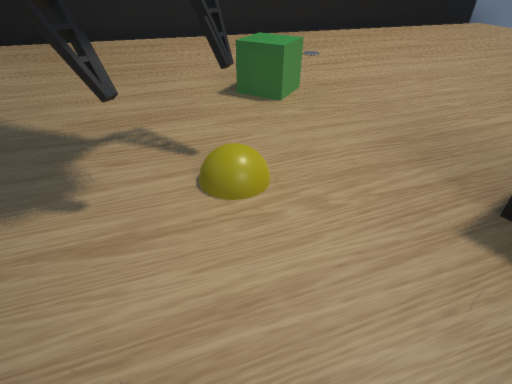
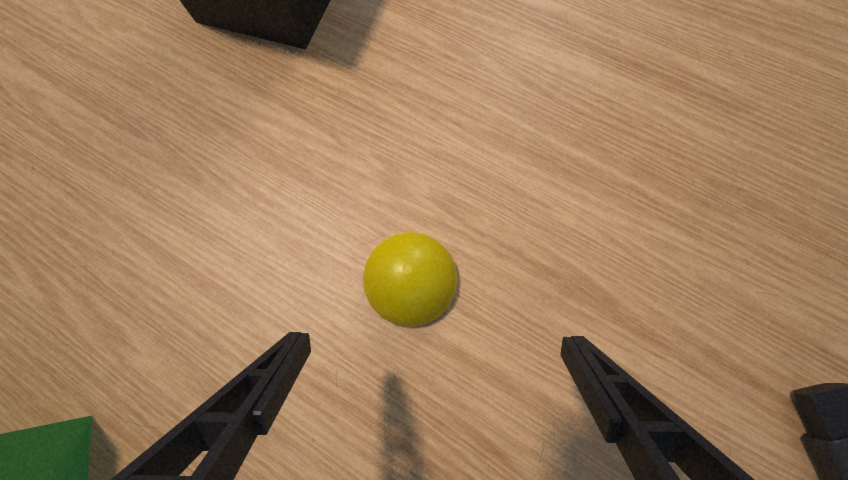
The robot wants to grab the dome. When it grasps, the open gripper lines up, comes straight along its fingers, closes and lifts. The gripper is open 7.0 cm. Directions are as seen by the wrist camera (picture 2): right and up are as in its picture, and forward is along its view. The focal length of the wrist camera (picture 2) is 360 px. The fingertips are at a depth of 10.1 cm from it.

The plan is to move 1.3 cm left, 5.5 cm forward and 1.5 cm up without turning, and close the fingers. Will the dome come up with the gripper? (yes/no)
yes
